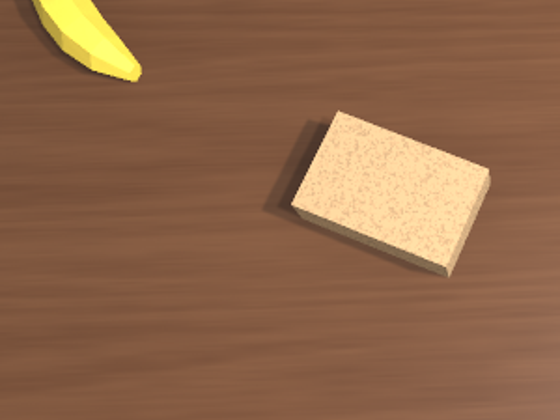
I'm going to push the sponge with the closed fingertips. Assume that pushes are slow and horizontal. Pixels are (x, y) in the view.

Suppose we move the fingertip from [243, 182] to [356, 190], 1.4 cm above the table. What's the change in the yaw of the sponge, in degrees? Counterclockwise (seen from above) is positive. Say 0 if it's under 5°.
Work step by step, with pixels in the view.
In the view, it goes mostly right.
The center of mass is at [393, 194].
The push's line passes through the center of mass.
Pushing right, through the center of mass, slides it with almost no turn.
Answer: 0
